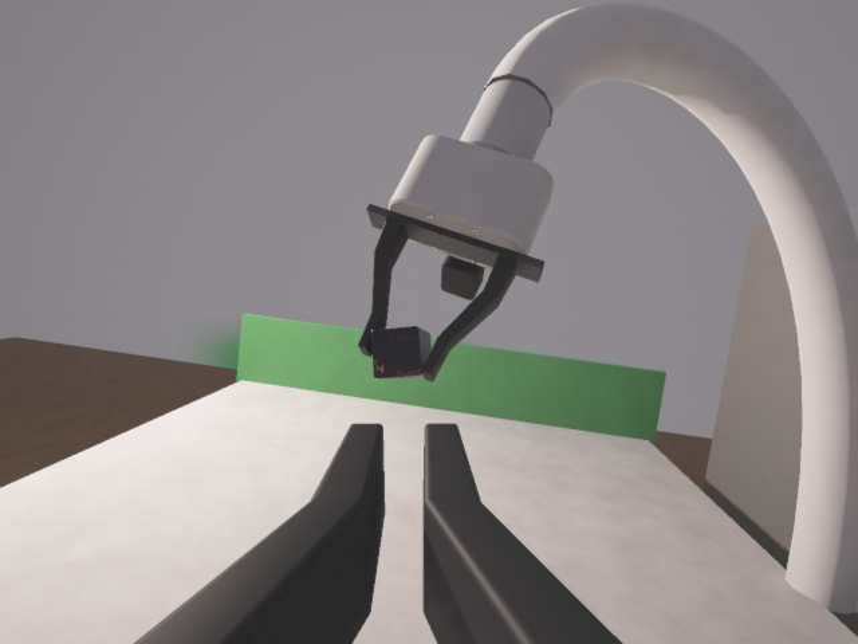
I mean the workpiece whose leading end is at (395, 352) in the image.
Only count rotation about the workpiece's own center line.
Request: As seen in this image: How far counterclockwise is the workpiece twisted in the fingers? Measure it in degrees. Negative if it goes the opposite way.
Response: 26

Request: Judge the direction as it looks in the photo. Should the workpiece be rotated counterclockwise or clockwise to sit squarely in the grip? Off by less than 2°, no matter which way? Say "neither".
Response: Clockwise

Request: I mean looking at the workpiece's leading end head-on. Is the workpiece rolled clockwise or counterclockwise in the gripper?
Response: Counterclockwise
